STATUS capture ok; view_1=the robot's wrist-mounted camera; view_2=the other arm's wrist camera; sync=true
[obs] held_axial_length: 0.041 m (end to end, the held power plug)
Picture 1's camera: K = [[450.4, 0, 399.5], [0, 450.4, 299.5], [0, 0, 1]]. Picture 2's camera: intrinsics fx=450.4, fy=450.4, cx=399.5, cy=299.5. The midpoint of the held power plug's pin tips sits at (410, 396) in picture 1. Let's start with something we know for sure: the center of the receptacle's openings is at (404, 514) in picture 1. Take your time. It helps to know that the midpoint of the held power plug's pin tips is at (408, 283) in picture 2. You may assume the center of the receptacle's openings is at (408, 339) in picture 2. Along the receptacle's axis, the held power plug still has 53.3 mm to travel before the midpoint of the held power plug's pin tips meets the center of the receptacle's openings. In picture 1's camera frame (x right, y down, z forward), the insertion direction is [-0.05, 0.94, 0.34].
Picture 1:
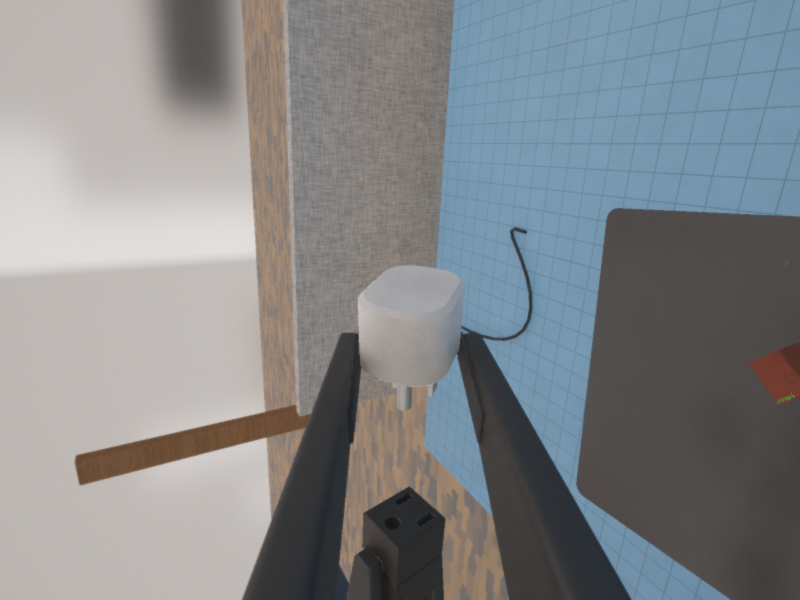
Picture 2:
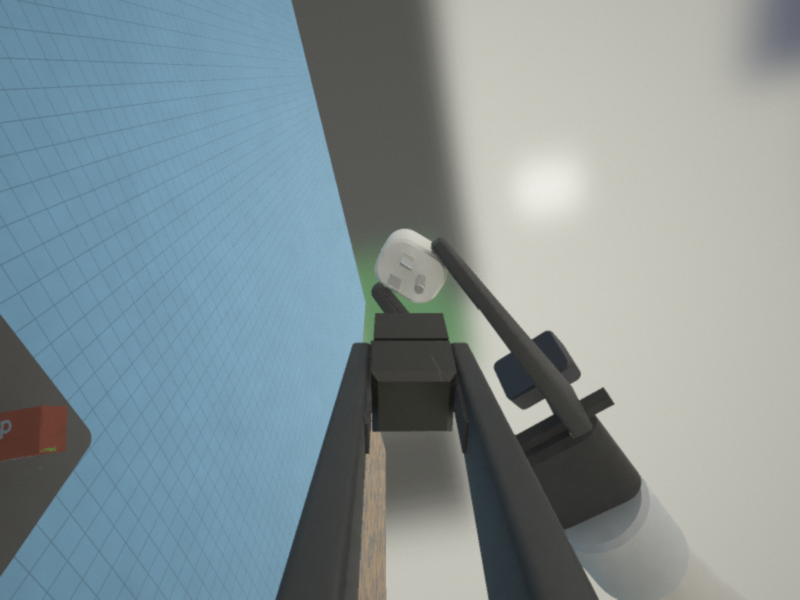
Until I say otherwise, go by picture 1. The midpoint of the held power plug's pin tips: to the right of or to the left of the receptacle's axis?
Left

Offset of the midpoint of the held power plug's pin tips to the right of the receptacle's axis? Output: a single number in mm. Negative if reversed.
-0.8

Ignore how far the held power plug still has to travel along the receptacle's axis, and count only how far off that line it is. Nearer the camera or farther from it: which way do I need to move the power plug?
Farther from it.

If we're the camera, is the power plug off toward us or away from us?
toward us

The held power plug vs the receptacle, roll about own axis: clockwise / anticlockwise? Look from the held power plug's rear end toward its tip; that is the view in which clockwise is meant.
Anticlockwise

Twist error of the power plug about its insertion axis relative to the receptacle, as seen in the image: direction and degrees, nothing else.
counterclockwise 30°

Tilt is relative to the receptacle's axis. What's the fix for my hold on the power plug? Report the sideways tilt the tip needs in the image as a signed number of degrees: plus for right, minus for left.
-2°

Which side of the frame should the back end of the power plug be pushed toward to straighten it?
Right

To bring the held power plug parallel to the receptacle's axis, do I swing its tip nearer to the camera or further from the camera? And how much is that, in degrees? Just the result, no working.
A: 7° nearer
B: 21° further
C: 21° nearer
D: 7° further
A

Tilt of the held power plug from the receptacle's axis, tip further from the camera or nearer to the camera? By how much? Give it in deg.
Further, 7°
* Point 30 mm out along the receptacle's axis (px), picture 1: (408, 449)
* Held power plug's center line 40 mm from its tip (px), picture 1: (413, 288)
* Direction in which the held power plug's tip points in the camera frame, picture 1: [-0.01, 0.90, 0.44]
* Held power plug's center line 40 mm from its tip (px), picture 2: (413, 259)
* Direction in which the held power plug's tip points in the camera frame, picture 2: [-0.08, 0.36, -0.93]
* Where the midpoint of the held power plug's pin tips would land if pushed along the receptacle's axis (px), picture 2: (414, 341)
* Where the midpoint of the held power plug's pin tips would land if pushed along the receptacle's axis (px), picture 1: (402, 519)
